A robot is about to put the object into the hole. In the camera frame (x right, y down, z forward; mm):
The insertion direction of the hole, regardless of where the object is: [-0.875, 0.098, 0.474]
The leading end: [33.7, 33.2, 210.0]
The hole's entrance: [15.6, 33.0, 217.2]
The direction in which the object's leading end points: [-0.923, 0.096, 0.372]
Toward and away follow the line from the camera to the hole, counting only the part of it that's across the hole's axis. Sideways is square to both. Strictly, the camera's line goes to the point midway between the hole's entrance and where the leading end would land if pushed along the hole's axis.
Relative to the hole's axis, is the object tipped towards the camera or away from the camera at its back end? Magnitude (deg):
6.5° away
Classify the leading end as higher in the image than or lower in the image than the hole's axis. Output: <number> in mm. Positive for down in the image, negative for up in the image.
1.8
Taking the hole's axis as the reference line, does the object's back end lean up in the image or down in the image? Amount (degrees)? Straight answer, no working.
0.7° up
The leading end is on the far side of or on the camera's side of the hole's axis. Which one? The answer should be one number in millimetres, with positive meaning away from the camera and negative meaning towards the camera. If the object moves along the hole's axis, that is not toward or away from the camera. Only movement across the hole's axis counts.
2.5
